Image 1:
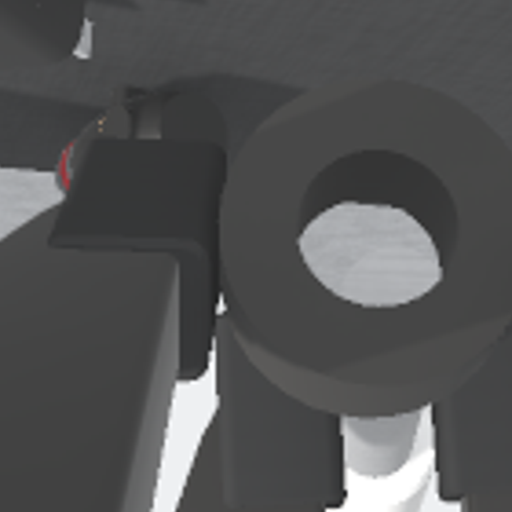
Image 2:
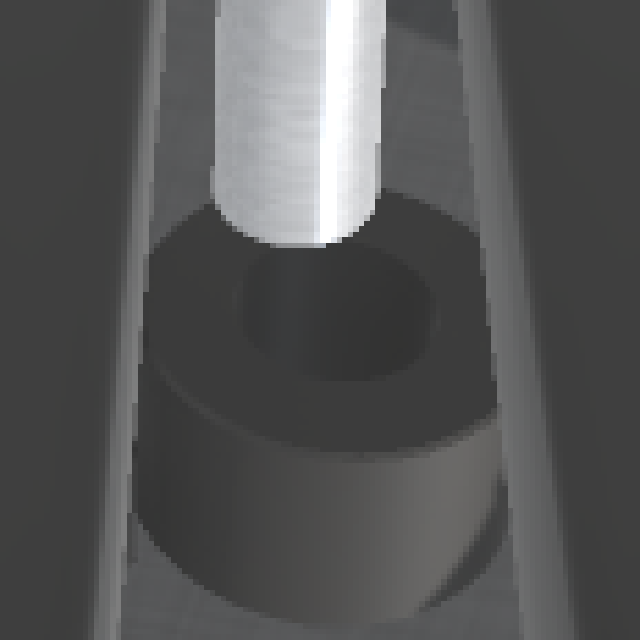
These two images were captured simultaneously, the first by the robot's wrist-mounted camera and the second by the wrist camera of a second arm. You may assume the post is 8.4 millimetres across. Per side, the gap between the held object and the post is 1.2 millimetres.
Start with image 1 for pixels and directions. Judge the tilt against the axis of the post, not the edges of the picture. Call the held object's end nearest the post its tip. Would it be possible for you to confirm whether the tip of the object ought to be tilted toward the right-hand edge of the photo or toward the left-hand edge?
It ought to be tilted toward the right-hand edge.
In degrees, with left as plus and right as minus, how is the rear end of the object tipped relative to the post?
-2.7°
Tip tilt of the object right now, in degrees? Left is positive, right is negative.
+2.7°
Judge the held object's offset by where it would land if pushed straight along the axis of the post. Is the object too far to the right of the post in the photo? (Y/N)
N
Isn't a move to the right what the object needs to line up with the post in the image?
Yes
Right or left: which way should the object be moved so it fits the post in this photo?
right
